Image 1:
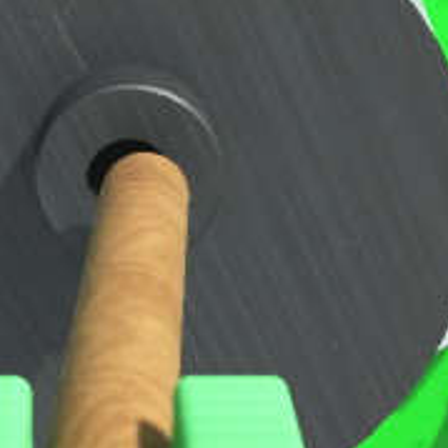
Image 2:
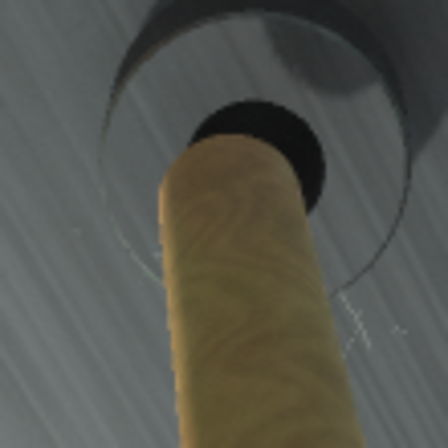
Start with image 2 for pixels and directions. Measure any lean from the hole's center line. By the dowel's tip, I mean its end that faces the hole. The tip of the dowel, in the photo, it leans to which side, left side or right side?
left
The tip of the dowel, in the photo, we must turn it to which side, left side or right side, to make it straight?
right
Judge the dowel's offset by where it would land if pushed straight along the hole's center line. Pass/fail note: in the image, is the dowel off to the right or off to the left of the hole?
Off to the left
